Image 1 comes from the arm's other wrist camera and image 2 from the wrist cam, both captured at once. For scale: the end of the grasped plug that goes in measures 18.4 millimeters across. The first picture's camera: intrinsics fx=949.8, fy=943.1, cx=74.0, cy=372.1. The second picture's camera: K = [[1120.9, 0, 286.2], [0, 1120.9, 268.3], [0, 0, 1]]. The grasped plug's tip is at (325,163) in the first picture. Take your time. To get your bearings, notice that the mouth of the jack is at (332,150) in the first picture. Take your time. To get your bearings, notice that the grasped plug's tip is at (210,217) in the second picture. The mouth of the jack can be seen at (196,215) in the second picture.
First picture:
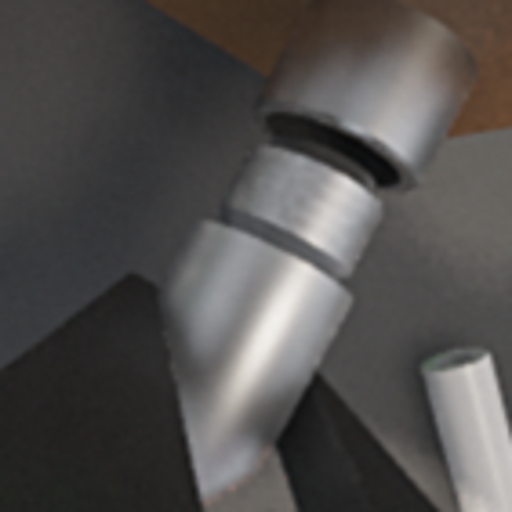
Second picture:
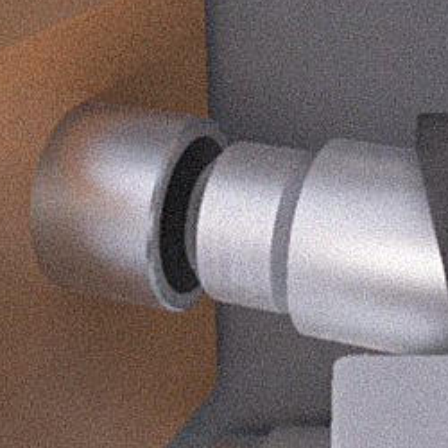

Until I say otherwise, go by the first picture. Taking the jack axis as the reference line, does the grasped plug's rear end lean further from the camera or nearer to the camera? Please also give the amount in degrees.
0°
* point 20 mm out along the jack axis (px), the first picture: (256,291)
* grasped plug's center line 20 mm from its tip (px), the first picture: (249,304)
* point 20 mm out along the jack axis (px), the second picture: (359,243)
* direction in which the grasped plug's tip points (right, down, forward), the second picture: [-0.93, -0.17, 0.33]
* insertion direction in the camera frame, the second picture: [-0.93, -0.17, 0.33]
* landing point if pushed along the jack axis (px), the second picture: (196,215)
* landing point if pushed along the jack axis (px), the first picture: (332,150)
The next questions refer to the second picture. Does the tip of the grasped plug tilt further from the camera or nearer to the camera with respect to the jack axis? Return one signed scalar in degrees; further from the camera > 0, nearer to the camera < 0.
0
